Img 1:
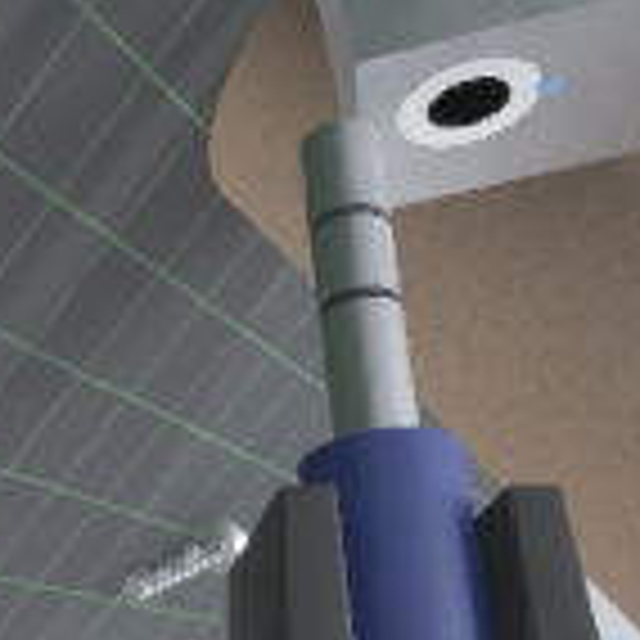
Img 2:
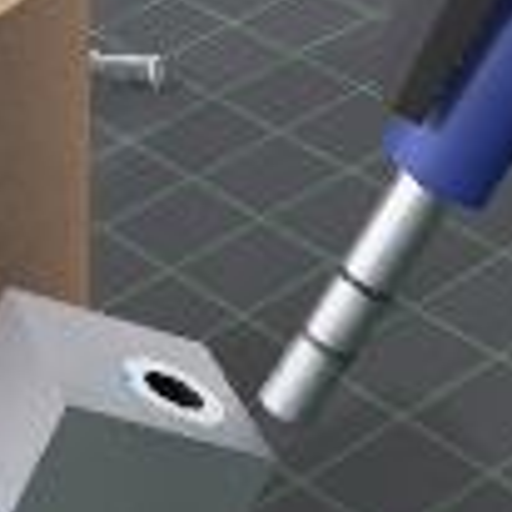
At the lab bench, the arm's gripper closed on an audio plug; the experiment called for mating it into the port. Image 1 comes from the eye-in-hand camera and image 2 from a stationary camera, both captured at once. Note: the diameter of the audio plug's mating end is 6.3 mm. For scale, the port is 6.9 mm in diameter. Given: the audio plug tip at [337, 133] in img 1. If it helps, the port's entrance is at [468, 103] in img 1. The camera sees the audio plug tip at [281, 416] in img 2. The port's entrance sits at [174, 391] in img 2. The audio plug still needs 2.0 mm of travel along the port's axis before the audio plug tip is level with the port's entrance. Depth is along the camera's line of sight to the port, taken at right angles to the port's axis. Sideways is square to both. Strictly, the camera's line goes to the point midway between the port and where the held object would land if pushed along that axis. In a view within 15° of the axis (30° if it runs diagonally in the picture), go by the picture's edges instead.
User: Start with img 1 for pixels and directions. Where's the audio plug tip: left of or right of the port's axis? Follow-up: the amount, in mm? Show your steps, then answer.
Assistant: Tip at [337, 133], port at [468, 103]
Gap along the axis ≈ 2.0 mm
Pushed straight in, it lands at [332, 114]
Its miss has a component of 134.8 px left
Scale that way ≈ 12.93 px/mm
Offset = 134.8 / 12.93 = 10.4 mm
=> Left, 10.4 mm
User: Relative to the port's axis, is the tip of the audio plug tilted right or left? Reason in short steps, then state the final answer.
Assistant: Tip at [337, 133]
30 mm back along its center line: [379, 461]
If it were straight, that would be at [407, 460]
The difference has a component of 26.6 px left
At about 13.87 px/mm, that's 26.6 / 13.87 = 1.9 mm
Its tail end leans asin(1.9 / 30) = 4° that way, so its tip points right
=> Right
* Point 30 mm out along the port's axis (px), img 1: [550, 425]
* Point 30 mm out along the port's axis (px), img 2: [307, 138]
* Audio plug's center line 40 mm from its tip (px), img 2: [485, 91]
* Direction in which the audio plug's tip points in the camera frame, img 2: [-0.51, 0.83, 0.20]
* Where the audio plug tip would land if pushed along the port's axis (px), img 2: [272, 432]
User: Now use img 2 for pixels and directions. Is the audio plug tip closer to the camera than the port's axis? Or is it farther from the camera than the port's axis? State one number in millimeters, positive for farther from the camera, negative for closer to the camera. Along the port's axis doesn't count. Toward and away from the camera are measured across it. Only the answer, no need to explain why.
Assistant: 3.2
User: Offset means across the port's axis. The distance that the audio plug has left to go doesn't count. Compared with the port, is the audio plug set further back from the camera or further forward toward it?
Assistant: Further back
